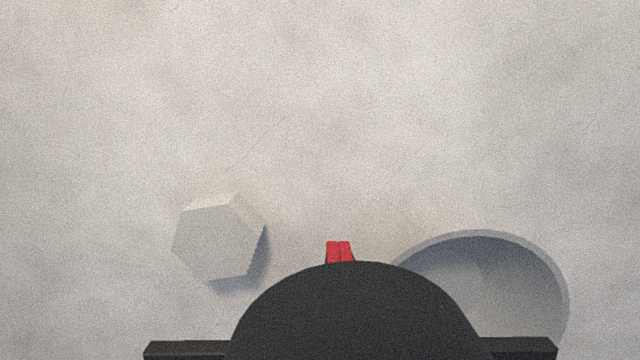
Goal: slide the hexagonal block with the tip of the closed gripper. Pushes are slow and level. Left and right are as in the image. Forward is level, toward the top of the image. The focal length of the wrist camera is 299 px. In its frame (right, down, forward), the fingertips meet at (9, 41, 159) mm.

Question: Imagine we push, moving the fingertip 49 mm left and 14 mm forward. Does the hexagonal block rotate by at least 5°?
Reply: Yes.

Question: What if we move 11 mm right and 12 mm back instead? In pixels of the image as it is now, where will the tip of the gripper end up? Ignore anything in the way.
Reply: (356, 277)

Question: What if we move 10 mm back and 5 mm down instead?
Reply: (336, 268)

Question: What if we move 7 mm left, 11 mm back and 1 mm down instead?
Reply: (323, 274)

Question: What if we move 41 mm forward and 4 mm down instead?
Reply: (338, 180)

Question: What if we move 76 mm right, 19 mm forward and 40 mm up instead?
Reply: (541, 266)
